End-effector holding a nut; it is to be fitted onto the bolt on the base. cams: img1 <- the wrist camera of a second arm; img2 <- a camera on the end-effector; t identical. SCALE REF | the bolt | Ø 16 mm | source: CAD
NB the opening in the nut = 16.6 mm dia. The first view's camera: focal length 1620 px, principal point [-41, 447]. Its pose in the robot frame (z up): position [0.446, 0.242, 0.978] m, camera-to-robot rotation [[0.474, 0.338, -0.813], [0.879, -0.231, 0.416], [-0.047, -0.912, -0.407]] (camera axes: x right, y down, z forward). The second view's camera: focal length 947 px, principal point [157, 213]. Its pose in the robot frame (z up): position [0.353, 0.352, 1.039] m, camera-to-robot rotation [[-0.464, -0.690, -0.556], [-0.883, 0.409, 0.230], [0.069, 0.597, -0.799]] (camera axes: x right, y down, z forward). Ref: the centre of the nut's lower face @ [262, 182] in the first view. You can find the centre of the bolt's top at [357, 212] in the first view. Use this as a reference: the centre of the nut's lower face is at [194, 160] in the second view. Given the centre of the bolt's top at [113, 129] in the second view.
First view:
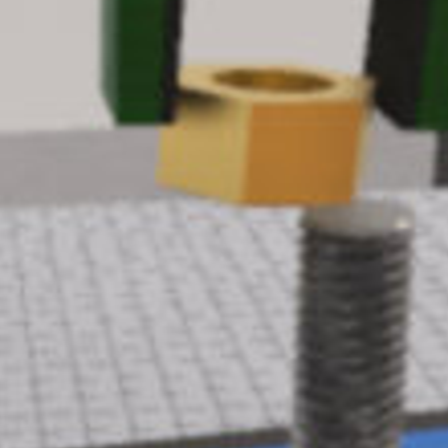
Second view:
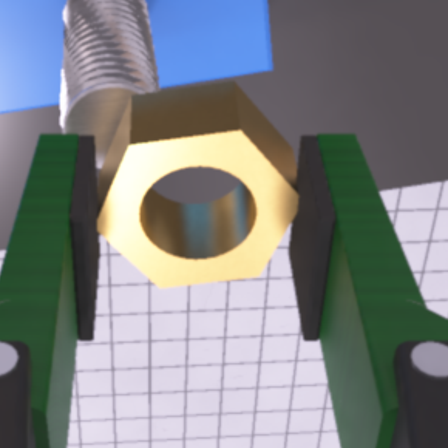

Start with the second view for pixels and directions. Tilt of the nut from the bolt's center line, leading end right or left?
Right

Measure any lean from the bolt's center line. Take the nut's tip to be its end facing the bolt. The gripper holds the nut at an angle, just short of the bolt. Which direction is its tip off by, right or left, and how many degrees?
Right, 4 degrees

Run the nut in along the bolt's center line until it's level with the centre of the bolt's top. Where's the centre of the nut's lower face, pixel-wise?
[192, 147]

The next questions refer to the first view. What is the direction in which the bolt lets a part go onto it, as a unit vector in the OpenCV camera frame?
[0.05, 0.91, 0.41]

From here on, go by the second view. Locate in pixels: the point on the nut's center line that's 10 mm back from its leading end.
[196, 199]

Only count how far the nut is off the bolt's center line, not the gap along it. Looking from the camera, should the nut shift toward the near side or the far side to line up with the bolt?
Near side

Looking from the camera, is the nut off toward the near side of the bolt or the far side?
Far side

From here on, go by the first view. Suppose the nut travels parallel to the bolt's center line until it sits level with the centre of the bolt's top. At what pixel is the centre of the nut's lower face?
[261, 209]

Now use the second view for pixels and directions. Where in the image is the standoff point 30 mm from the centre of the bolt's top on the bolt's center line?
[120, 254]
